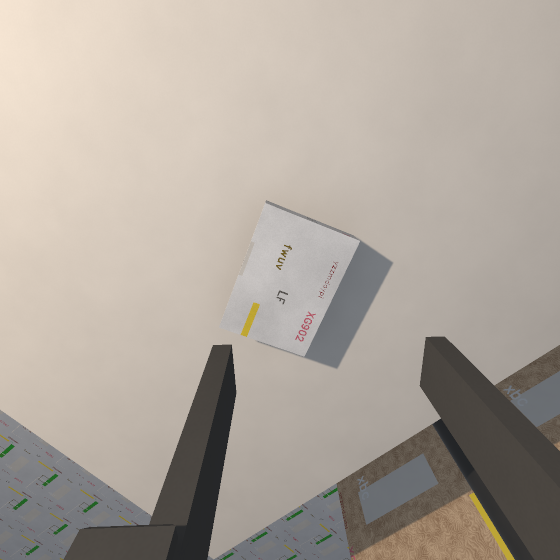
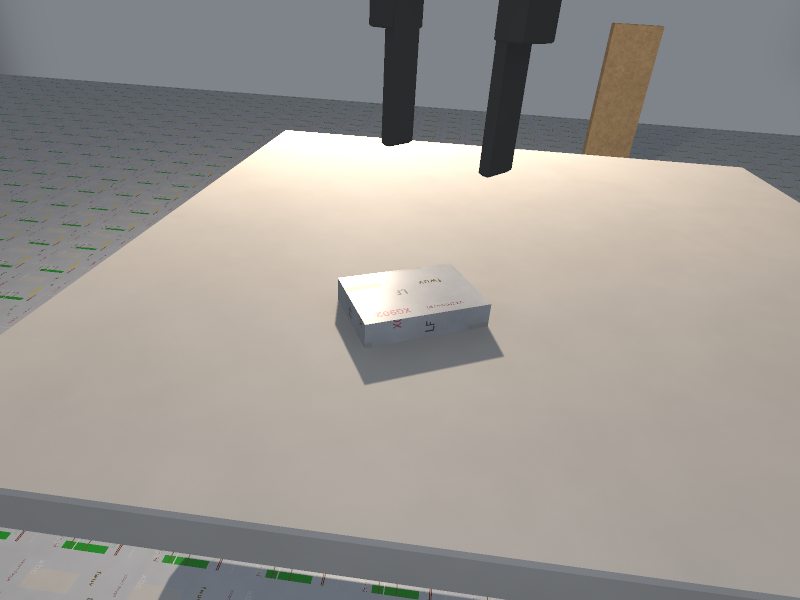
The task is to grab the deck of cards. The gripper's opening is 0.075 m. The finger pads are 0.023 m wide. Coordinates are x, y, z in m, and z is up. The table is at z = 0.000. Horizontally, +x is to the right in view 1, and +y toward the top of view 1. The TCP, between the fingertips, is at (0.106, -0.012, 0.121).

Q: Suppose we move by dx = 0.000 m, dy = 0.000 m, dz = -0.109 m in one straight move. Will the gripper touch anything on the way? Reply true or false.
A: true
